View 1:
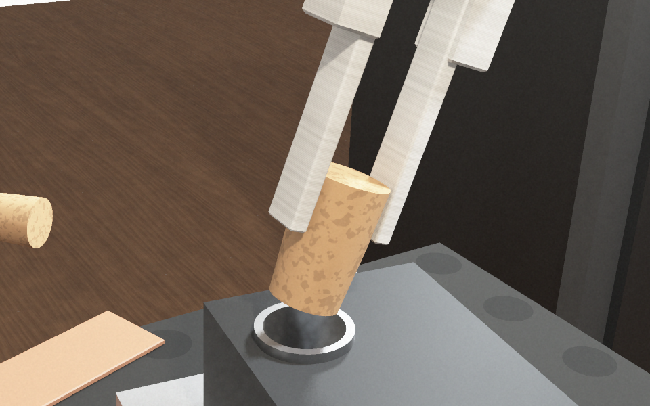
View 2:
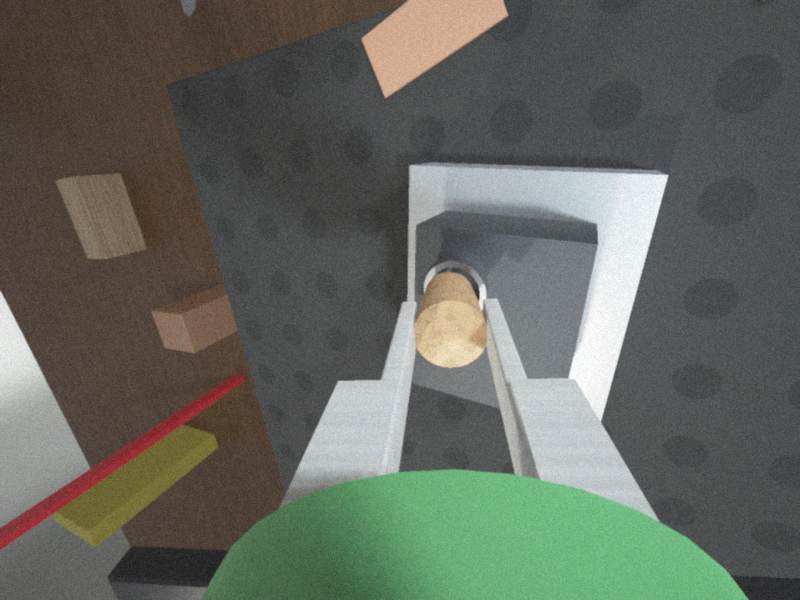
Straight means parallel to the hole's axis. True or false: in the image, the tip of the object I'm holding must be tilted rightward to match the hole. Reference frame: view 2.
True
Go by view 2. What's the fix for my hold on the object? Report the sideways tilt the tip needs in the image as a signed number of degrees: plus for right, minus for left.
19°
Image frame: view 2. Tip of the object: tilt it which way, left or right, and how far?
19° to the right
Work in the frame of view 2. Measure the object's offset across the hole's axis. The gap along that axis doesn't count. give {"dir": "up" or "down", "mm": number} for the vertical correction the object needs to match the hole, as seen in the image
{"dir": "down", "mm": 2.2}
